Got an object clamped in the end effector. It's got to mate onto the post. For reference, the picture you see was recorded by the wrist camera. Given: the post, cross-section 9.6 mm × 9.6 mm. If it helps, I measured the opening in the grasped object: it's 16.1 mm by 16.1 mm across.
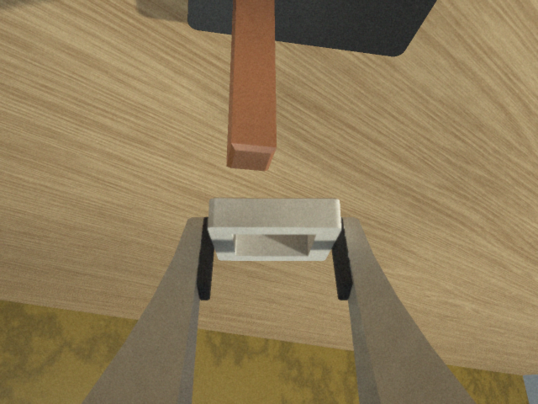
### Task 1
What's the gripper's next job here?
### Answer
Swing the object's back end 4° closer to the camera, pivoting on its leading end. Roll it 10° clockwise, as seen from its back end. Move the object 5 mm left and 3 mm closer to the camera. Then push it straight on.

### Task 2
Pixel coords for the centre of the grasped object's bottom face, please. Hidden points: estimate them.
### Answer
(272, 219)

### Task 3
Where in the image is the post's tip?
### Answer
(250, 161)

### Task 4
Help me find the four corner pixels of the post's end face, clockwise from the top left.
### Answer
(235, 150), (271, 153), (264, 171), (230, 168)

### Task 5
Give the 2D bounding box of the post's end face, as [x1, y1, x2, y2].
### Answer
[230, 150, 271, 171]

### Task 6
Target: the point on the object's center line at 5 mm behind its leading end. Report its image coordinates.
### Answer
(273, 241)

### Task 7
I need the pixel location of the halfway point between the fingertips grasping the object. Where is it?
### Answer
(272, 224)

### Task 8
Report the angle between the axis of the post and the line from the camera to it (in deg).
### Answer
59°

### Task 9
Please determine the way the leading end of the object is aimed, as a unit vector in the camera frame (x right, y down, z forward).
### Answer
[0.00, -0.93, 0.37]

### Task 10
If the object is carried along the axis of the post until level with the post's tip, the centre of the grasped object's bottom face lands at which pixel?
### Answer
(272, 168)

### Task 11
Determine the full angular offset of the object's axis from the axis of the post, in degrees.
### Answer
4°
